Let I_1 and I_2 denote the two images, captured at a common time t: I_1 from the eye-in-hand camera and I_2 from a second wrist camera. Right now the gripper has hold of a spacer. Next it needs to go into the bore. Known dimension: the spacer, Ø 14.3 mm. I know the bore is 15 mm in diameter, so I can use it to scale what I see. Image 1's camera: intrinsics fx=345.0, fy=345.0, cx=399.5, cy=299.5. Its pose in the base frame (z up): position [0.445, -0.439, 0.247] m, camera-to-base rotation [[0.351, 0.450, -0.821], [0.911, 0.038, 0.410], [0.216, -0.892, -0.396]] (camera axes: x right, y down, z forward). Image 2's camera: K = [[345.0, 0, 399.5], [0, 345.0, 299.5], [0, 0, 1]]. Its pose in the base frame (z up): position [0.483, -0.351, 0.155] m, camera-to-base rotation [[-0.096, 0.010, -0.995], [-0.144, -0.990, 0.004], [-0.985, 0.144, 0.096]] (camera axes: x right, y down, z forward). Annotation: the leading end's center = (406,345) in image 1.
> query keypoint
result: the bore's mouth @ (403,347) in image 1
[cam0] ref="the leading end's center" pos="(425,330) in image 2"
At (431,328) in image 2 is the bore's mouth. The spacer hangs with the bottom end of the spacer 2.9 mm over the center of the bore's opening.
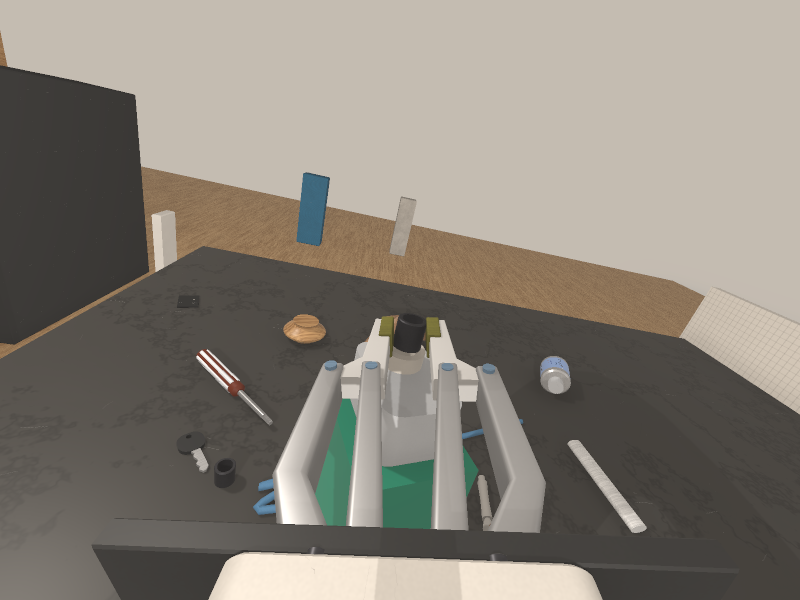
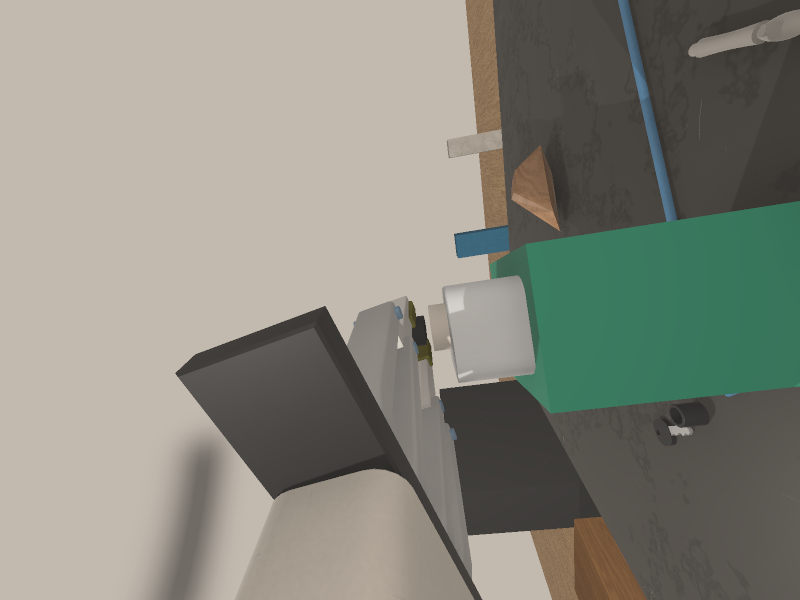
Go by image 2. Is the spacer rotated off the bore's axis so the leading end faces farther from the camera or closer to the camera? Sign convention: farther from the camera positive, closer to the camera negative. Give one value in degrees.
-3
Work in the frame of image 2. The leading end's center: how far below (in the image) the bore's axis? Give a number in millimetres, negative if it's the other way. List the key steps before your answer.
Leading end at (425,330), bore at (431,328)
Gap along the axis ≈ 2.9 mm
Pushed straight in, it lands at (431,329)
Its miss has a component of 1.2 px down in the image
Scale that way ≈ 2.08 px/mm
Offset = 1.2 / 2.08 = 0.6 mm
Answer: 0.6
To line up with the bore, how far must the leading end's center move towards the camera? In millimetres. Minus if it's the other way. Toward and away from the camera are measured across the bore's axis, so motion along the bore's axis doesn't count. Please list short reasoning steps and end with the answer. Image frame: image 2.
Image 2: leading end at (425,330), bore at (431,328)
Image 1: leading end at (406,345), bore at (403,347)
Let g be the gap along the axis, d the offset away from image 2's camera, and s the offset downward in image 2
s ≈ 0.6 mm
In image 2 it looks 3.0 mm out along the axis: 1.0 g - 0.02 d = 3.0
In image 1 it looks 1.0 mm across the axis (right is positive): -0.57 d - 0.82 s = 1.0
Solving: g = 2.9 mm, d = -2.6 mm
Answer: -2.6
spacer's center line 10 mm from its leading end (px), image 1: (411,327)
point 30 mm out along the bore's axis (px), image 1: (417,293)
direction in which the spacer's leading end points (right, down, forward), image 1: [-0.21, 0.91, 0.35]
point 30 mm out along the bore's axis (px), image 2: (371,336)
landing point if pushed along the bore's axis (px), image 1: (405,350)
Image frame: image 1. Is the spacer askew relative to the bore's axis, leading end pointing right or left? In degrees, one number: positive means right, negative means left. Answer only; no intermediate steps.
1
